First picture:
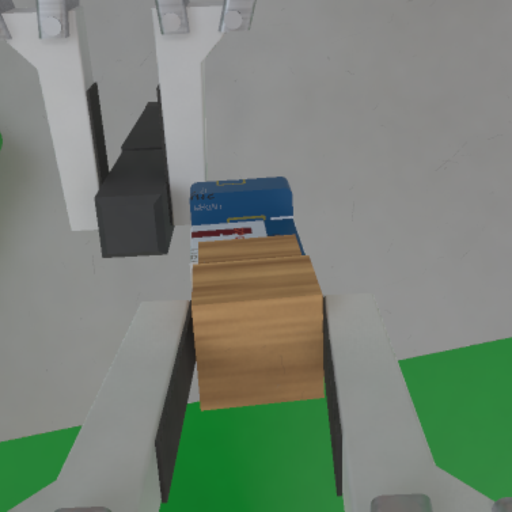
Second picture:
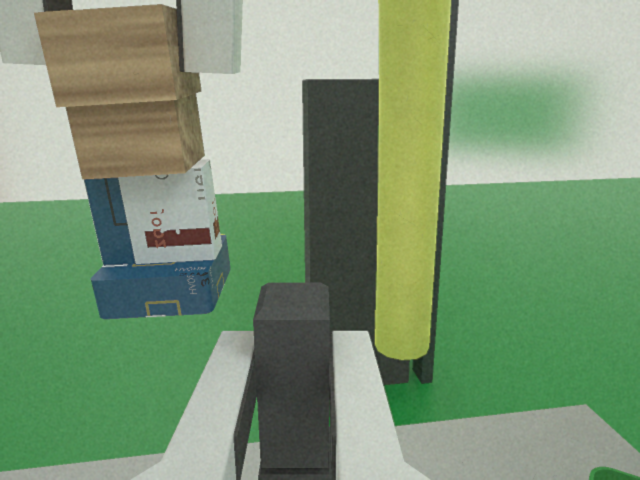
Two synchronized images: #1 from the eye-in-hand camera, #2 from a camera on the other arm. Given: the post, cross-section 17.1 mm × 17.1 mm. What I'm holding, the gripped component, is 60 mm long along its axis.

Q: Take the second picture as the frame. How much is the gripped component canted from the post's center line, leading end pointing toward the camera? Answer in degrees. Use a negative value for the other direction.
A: 0.7
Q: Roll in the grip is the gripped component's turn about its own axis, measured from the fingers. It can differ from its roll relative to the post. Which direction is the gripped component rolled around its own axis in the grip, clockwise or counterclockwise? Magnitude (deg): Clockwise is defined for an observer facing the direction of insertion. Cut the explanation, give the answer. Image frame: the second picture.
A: 0.0 degrees
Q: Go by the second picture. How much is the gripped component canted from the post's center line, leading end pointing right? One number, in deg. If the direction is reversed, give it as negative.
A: 3.4
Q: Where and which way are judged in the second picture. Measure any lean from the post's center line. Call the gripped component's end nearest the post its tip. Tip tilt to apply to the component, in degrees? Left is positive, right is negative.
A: +3.4°
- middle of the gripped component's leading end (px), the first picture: (241, 224)
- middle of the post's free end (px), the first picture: (130, 229)
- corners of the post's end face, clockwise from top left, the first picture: (101, 207), (153, 204), (158, 251), (107, 254)
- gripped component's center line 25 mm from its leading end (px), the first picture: (247, 266)
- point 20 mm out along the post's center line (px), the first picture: (116, 263)
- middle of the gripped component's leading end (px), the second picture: (170, 291)
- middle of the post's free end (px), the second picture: (293, 294)
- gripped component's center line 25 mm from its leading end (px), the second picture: (152, 188)
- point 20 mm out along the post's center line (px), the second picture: (291, 213)
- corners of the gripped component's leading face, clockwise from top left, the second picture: (136, 272), (232, 267), (212, 314), (96, 320)
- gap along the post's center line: 0.9 mm
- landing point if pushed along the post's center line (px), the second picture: (171, 294)
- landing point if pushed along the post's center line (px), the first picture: (241, 223)
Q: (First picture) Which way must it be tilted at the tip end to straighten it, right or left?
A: right
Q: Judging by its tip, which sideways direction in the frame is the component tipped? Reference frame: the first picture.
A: Left
